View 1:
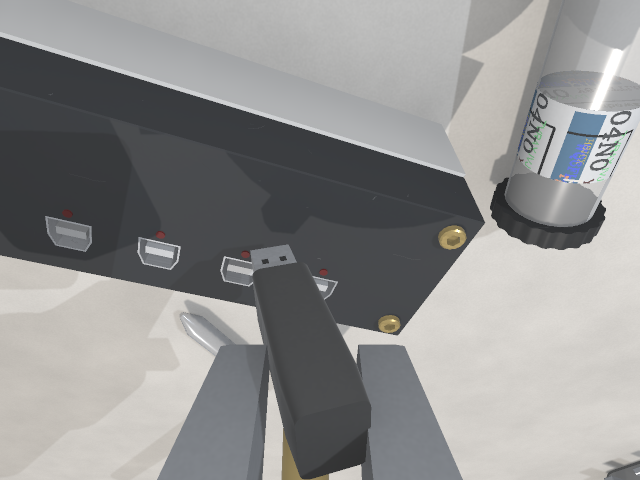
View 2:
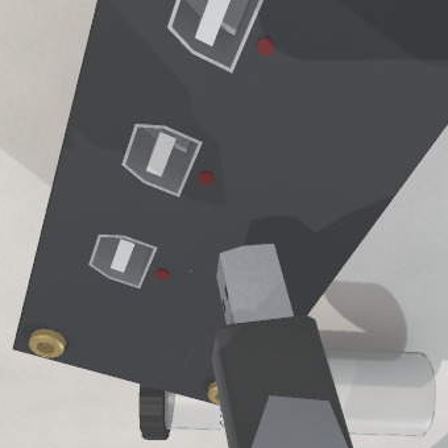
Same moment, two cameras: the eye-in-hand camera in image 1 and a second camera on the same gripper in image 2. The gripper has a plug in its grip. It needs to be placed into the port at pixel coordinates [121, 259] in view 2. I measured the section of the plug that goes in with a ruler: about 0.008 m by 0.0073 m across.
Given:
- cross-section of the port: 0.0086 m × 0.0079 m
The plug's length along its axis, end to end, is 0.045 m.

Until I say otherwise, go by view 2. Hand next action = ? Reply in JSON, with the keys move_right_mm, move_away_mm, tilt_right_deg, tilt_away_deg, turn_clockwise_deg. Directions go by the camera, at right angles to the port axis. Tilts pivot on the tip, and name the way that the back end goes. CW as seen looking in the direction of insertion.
{"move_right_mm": -17.4, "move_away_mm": 11.4, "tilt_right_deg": -16, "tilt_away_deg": -14, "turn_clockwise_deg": 19}
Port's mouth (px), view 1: [315, 288]
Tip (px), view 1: [270, 262]
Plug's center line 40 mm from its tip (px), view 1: [323, 411]
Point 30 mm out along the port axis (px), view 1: [314, 400]
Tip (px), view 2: [243, 261]
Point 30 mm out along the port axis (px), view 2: [74, 417]
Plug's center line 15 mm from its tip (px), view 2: [266, 358]
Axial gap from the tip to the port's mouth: 9.0 mm
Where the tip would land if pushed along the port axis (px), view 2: [245, 224]
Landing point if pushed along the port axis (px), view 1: [274, 234]
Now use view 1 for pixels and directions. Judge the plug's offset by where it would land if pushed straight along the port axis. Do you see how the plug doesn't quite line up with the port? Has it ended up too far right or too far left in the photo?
It's ended up too far left.
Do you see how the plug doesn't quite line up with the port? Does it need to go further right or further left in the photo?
It needs to go further right.
